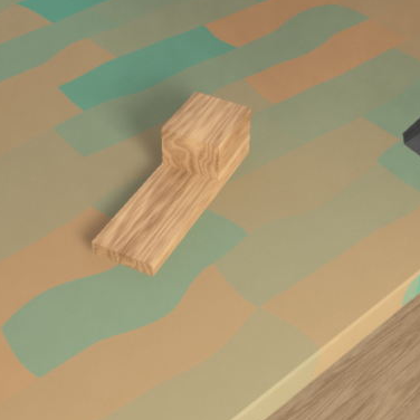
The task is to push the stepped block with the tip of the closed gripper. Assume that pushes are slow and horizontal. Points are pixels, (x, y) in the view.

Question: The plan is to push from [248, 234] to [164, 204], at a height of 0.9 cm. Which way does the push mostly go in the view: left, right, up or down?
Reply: left

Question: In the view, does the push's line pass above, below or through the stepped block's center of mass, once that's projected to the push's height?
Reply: Below it

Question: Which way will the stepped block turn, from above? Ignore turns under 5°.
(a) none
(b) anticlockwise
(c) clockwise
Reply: c
